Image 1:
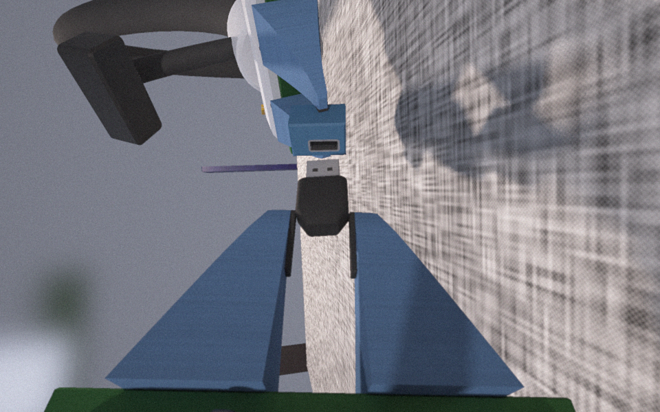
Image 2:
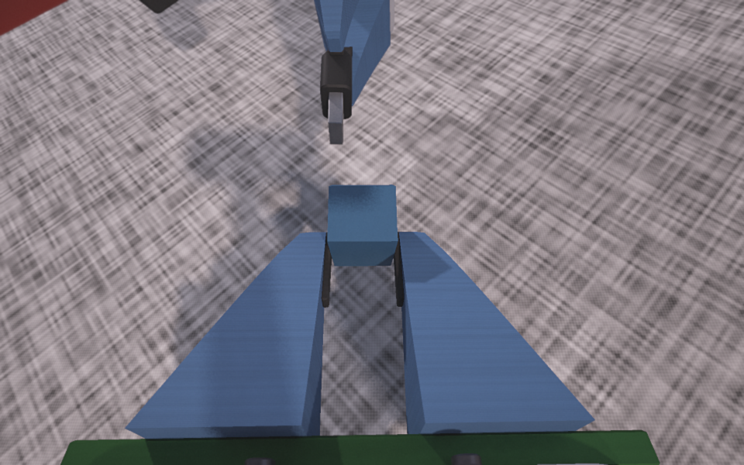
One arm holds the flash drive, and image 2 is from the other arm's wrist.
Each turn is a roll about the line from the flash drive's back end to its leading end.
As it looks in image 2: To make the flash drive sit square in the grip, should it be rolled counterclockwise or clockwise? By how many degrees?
7 deg counterclockwise
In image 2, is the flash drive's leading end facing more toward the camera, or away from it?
Toward
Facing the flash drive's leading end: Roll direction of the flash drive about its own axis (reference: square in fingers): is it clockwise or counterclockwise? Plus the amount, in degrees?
7 deg clockwise
